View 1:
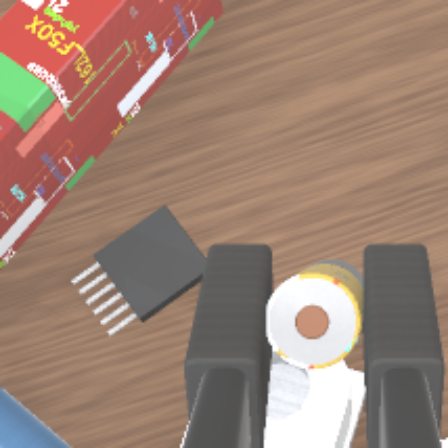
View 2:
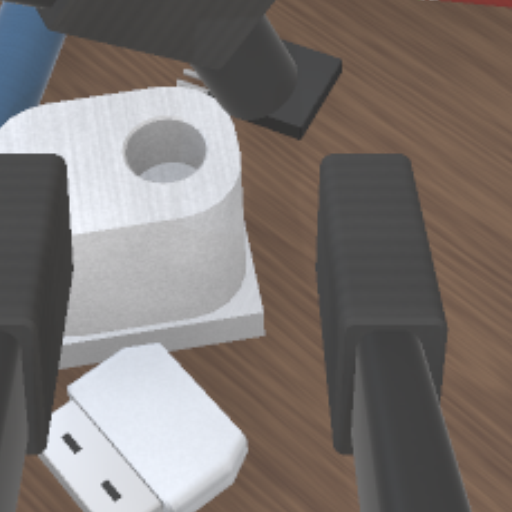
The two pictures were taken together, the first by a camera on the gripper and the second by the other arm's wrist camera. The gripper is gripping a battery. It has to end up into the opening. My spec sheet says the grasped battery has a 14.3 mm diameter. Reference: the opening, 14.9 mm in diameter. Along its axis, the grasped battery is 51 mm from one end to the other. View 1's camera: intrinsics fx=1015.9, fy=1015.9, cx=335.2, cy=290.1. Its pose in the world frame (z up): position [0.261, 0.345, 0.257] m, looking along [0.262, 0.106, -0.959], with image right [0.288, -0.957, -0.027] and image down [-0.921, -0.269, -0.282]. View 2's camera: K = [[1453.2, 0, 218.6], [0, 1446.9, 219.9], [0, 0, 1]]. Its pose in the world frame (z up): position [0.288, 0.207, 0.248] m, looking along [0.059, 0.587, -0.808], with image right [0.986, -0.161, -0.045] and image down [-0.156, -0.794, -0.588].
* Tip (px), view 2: (257, 83)
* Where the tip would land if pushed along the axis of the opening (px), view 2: (260, 171)

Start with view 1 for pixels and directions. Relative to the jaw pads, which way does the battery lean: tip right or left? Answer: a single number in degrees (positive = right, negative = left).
+3

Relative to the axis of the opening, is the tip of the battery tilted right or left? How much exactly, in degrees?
2 degrees right
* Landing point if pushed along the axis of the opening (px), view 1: (335, 325)
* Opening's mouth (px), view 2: (165, 148)
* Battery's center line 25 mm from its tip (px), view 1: (323, 306)
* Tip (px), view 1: (331, 295)
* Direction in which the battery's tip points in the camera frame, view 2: [0.37, 0.44, 0.82]
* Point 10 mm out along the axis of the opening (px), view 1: (270, 374)
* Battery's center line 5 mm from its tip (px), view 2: (246, 68)
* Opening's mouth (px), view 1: (275, 384)
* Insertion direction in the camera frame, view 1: [0.03, 0.28, 0.96]
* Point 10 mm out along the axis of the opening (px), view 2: (161, 113)

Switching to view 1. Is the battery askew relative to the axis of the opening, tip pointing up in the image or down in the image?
Up

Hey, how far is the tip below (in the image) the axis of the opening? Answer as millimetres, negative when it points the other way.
-12.9

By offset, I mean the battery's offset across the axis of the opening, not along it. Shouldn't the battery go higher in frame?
No

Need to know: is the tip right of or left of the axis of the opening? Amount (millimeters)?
12.9 mm right

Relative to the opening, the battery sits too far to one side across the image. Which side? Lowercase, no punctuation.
right

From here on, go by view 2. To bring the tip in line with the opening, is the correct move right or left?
Left

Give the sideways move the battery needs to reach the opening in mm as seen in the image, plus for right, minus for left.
-16.8 mm

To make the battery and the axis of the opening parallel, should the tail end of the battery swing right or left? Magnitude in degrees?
19 degrees right
